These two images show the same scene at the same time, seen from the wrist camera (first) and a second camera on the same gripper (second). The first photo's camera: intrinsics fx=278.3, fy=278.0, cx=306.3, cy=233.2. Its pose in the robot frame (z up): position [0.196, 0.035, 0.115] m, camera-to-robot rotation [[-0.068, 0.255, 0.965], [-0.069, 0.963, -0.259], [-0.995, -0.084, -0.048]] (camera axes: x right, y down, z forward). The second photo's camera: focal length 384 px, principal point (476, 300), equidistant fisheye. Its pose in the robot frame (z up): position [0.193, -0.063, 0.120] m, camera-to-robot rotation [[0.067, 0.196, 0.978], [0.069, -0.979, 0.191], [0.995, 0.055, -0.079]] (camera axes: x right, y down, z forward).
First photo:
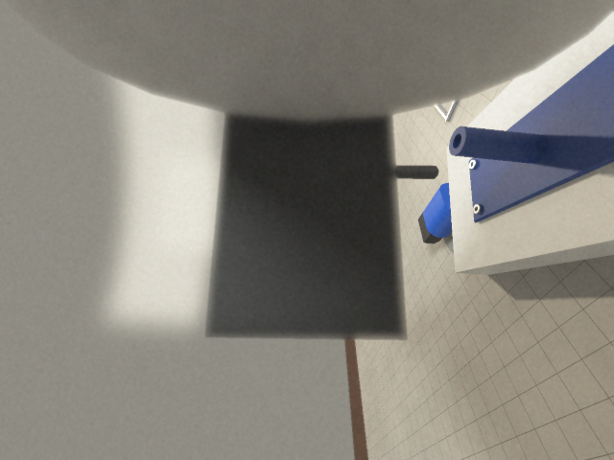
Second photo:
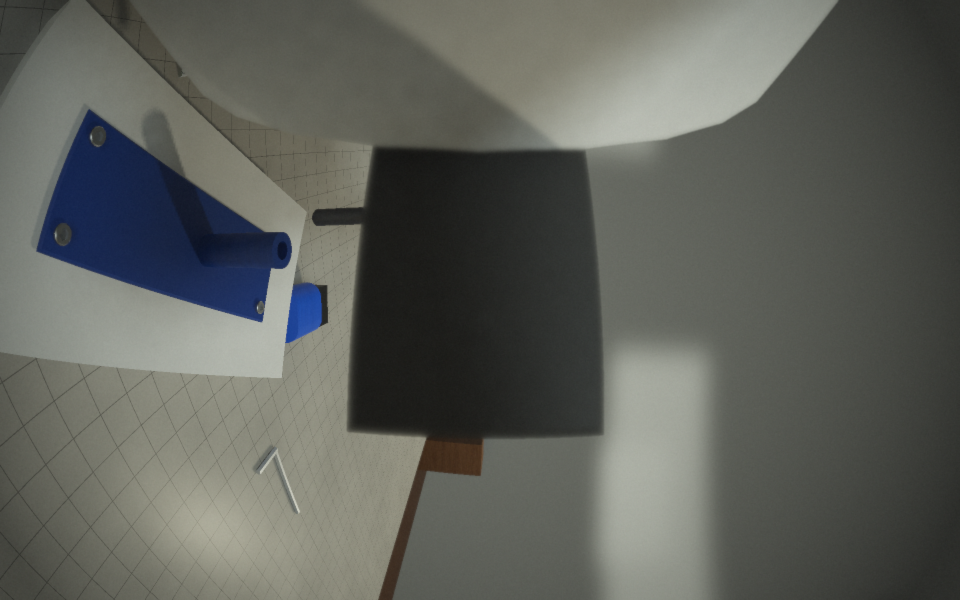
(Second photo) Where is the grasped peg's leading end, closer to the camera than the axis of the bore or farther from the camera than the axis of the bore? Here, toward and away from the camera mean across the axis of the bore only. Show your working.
The second photo: leading end at (314, 217), bore at (282, 250)
The first photo: leading end at (436, 172), bore at (457, 141)
Let g be the gap along the axis, d the offset away from the second photo's camera, and s the offset downward in the second photo
s ≈ -9.8 mm
In the second photo it looks 9.7 mm out along the axis: 0.83 g + 0.55 d + 0.03 s = 9.7
In the first photo it looks 12.2 mm across the axis (down is positive): 0.84 d - 0.55 s = 12.2
Solving: g = 6.7 mm, d = 8.1 mm
Final answer: Farther

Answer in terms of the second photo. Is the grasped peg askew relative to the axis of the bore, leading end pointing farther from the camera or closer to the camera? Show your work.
Leading end at (314, 217)
10 mm back along its center line: (344, 216)
If it were straight, that would be at (342, 217)
The difference has a component of 1.1 px farther from the camera
At about 1.36 px/mm, that's 1.1 / 1.36 = 0.8 mm
Its rear end leans asin(0.8 / 10) = 5° that way, so its leading end points closer to the camera
Final answer: Closer

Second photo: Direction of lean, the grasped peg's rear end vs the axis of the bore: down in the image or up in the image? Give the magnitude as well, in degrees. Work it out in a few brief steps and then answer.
Leading end at (314, 217)
10 mm back along its center line: (344, 216)
If it were straight, that would be at (342, 217)
The difference has a component of 1.0 px up in the image
At about 3.3 px/mm, that's 1.0 / 3.3 = 0.3 mm
Its rear end leans asin(0.3 / 10) = 2° that way, so its leading end points down in the image
Final answer: 2° up
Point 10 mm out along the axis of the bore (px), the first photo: (432, 138)
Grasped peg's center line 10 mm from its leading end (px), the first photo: (411, 172)
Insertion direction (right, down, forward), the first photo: [1.00, 0.08, 0.05]
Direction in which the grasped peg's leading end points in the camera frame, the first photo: [1.00, 0.01, 0.00]
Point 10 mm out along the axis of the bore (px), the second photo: (310, 250)
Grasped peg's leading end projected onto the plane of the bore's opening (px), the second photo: (296, 218)
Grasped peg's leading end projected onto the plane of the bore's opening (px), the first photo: (453, 174)
